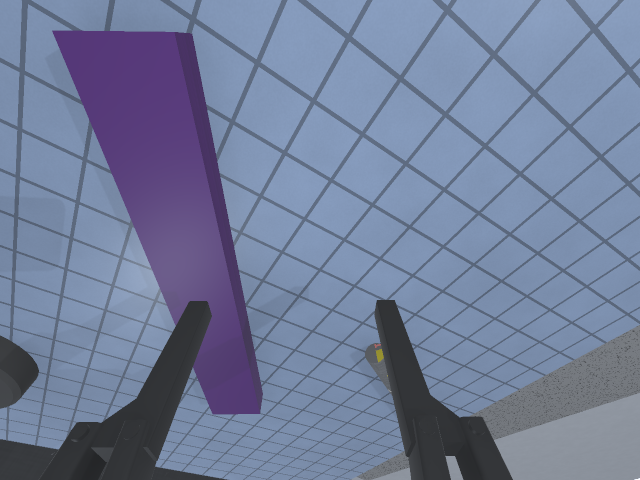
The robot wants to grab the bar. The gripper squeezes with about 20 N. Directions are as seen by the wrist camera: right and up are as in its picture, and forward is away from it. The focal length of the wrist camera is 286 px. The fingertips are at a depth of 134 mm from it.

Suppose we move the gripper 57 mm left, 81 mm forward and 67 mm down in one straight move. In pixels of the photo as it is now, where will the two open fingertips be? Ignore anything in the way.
(175, 373) and (278, 371)

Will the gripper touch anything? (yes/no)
no

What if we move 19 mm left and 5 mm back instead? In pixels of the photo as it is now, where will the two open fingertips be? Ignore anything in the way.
(164, 311) and (336, 310)

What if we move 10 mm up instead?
(210, 287) and (375, 286)
